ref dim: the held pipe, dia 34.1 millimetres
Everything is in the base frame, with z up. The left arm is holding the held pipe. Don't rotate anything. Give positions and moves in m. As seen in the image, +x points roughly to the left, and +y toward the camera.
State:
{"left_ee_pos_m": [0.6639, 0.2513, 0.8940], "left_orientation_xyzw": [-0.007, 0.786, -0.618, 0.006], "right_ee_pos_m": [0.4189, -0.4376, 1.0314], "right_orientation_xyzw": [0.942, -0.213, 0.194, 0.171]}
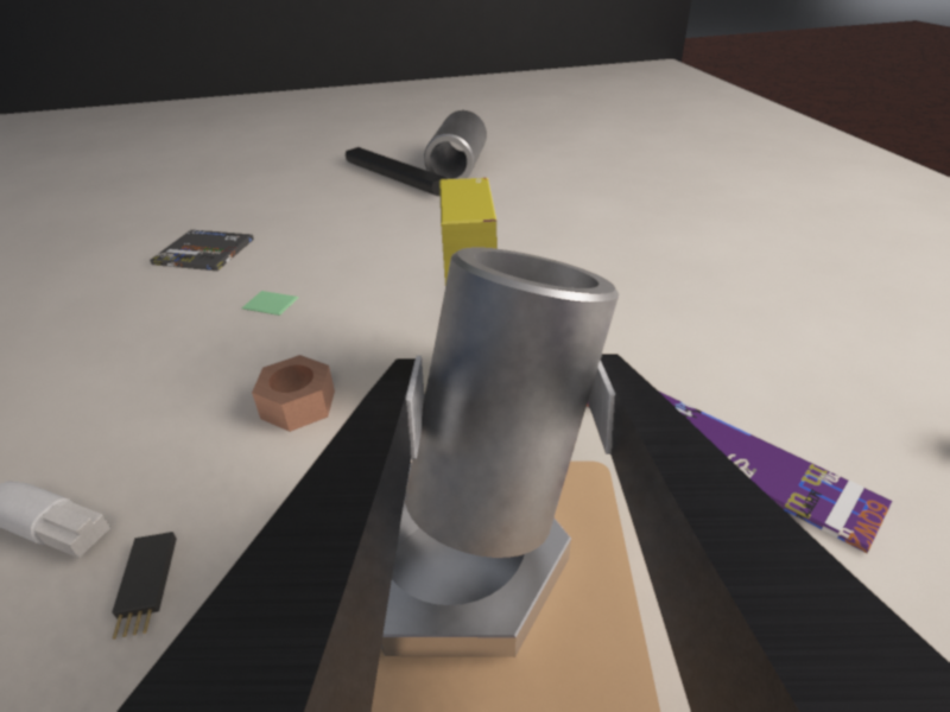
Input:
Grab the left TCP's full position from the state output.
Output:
[0.6639, 0.2513, 0.8940]
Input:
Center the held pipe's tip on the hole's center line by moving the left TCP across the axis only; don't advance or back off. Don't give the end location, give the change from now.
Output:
[0.0067, -0.0030, 0.0000]
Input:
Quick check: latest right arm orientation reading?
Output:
[0.942, -0.213, 0.194, 0.171]
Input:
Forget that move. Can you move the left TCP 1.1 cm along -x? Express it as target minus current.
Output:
[-0.0110, 0.0000, 0.0000]
